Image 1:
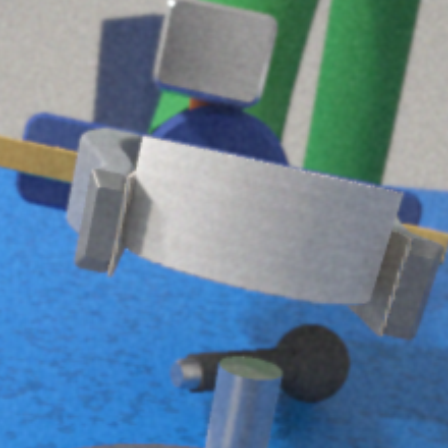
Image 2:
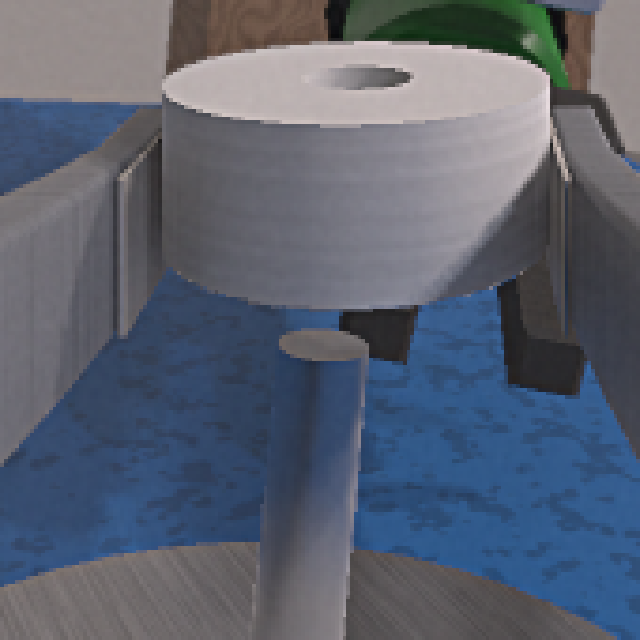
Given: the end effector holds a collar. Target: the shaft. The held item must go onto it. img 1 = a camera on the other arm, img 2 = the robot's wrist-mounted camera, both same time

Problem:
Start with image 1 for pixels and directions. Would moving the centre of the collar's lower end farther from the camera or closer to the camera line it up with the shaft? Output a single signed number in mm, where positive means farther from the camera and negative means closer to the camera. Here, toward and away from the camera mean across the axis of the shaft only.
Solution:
-7
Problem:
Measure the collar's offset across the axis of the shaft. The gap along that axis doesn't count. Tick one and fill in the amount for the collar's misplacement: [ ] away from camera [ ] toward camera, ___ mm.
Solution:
Away from camera, 7 mm
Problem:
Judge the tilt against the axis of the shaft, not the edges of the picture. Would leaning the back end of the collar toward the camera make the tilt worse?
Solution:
No
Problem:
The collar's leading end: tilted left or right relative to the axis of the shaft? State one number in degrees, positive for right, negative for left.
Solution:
-4
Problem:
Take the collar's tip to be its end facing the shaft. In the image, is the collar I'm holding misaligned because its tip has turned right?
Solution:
No
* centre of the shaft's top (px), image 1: (250, 367)
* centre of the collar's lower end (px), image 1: (244, 269)
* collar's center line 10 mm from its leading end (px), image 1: (260, 206)
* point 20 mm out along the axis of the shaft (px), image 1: (274, 241)
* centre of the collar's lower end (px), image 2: (358, 235)
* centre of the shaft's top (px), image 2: (323, 344)
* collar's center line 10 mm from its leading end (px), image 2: (358, 138)
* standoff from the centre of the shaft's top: 14 mm
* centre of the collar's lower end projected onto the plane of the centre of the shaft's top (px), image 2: (345, 371)
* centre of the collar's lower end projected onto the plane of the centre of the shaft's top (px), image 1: (230, 350)
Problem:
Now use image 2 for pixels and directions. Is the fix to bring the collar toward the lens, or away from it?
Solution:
Away from the lens, 7 mm.
